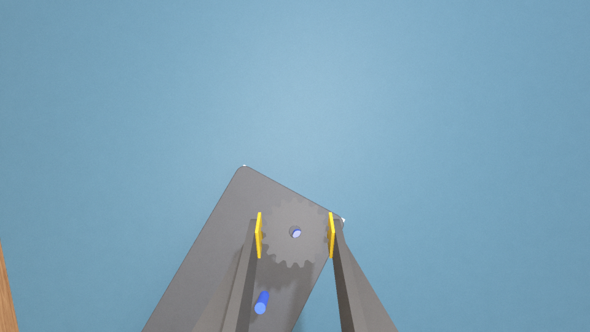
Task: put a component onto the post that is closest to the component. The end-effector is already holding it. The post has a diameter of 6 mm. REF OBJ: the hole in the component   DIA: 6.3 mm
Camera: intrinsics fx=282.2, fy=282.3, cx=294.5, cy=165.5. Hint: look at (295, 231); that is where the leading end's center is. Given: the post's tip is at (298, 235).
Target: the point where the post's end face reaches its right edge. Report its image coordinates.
(303, 235)

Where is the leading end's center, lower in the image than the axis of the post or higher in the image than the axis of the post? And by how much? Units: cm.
0.28 cm higher

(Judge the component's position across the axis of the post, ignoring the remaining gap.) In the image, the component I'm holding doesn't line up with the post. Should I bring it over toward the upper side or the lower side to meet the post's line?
lower

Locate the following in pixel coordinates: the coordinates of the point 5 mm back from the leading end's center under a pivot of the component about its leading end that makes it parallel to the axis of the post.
(295, 232)

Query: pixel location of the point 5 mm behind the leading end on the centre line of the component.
(295, 231)

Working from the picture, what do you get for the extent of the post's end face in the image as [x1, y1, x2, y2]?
[292, 230, 303, 241]

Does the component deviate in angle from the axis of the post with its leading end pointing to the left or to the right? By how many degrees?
1 degree right

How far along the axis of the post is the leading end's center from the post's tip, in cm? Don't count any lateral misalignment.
Hard to tell from nearly end-on: roughly 0.00 to 1.60 cm. A side view would settle it.

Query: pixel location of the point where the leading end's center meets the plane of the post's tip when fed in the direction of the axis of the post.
(294, 230)

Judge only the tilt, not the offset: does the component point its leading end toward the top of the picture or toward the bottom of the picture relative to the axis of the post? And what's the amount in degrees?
2 degrees down

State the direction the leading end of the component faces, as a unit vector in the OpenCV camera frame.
[0.00, 0.22, 0.98]

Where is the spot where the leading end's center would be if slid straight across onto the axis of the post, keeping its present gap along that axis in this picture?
(298, 237)

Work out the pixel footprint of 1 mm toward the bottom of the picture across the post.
1.8
